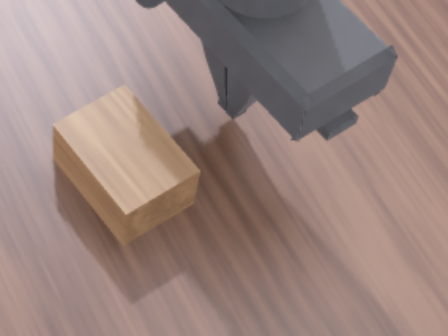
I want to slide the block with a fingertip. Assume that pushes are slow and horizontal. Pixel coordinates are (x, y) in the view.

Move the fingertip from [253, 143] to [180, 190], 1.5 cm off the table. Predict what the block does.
It slides, and turns clockwise by about 15° (seen from above).
